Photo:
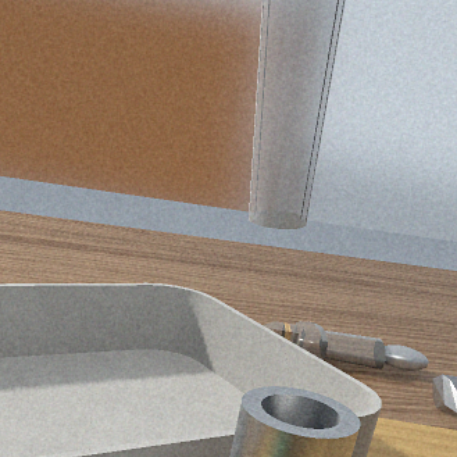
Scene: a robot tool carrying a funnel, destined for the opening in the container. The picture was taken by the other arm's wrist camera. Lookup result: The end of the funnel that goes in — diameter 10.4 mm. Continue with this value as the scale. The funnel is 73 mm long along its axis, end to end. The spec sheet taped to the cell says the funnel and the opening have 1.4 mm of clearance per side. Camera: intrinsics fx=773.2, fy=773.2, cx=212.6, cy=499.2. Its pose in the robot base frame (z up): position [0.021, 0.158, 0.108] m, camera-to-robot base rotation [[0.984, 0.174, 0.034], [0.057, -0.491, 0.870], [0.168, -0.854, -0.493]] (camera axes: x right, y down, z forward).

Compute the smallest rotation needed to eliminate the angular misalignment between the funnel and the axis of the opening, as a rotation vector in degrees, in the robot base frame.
[-4, 5, 0]
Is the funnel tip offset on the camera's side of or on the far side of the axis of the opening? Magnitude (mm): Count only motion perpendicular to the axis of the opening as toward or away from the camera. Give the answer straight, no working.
Camera's side, 1.6 mm
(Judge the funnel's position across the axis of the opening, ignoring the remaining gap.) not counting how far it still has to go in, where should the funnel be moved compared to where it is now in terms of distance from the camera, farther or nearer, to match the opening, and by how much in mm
farther, 1.6 mm
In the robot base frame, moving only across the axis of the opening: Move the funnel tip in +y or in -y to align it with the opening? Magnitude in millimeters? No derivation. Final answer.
+y, 0.6 mm
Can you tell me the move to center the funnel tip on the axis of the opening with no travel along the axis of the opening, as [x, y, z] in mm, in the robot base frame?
[9.9, 0.6, 0.0]
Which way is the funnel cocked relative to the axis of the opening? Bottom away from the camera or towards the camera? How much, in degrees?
Away, 4°
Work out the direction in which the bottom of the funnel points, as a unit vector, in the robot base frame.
[0.09, 0.07, -0.99]
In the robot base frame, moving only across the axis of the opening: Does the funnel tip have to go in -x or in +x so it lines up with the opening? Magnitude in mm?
+x, 9.9 mm
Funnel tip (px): (277, 221)
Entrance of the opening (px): (300, 410)
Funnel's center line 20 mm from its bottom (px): (296, 62)
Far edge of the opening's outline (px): (302, 396)
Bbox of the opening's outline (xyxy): [261, 394, 340, 429]
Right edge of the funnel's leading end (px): (306, 224)
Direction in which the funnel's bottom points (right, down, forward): [-0.08, 0.83, 0.55]
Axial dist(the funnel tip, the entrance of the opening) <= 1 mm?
No
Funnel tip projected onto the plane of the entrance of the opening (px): (240, 401)
